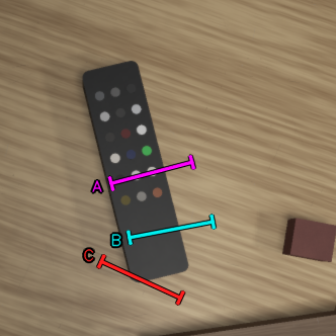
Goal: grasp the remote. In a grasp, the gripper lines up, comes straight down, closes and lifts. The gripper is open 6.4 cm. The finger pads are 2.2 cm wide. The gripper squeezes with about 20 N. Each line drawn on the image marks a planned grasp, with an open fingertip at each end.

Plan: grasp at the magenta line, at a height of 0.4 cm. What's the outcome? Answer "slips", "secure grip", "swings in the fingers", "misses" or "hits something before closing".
hits something before closing
